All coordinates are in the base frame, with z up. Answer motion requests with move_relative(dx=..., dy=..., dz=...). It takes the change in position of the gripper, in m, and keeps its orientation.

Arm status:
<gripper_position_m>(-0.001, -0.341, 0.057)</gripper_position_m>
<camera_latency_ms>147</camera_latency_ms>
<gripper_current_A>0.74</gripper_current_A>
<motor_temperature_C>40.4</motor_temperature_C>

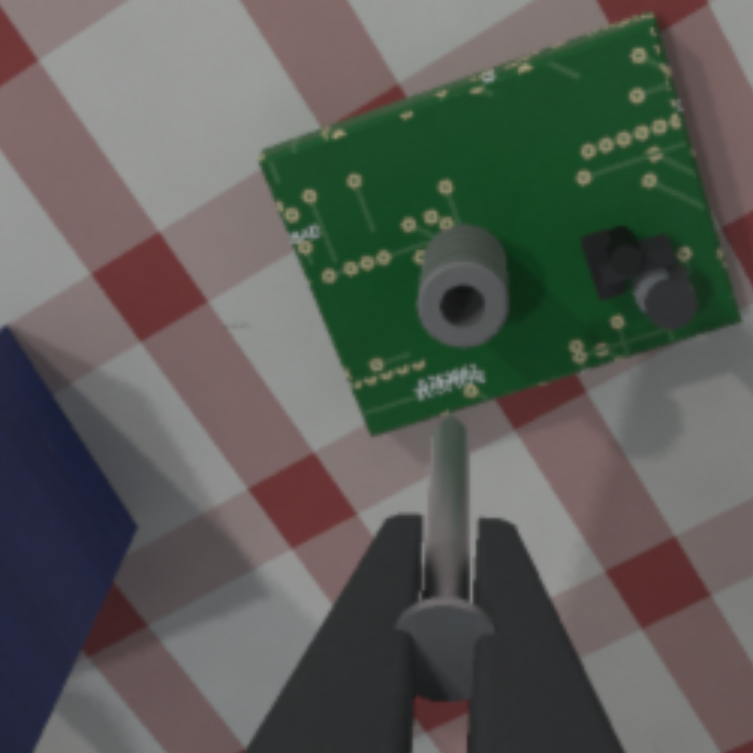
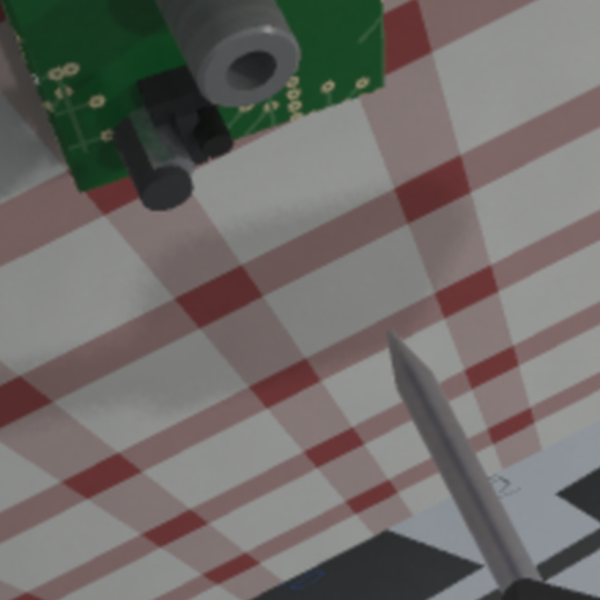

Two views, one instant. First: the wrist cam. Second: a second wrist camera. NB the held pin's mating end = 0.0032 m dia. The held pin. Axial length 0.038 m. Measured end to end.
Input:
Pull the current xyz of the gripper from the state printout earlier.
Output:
(-0.001, -0.341, 0.057)
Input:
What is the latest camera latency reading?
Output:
147 ms
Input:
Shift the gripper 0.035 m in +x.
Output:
move_relative(dx=0.035, dy=0.000, dz=0.000)
